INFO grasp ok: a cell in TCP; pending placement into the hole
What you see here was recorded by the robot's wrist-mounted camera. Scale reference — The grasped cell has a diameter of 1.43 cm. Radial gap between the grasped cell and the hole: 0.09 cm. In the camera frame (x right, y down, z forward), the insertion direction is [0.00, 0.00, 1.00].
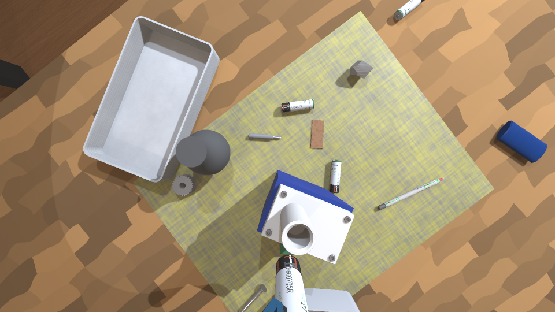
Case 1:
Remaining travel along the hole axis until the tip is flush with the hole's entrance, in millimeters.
14 mm

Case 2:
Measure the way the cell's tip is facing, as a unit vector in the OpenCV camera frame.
[0.01, -0.01, 1.00]

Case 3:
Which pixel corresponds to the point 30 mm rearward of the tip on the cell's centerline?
[290, 306]

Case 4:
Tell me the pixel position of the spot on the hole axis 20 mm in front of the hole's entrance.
[302, 253]

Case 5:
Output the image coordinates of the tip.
[287, 266]

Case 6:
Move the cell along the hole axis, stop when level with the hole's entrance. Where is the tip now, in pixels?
[286, 254]

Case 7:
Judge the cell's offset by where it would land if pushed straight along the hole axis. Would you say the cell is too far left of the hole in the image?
Yes

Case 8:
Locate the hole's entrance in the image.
[298, 238]

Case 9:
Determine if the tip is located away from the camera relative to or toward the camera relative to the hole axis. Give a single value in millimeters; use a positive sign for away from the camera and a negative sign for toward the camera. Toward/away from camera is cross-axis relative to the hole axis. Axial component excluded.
9

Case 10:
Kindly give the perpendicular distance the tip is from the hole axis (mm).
13 mm
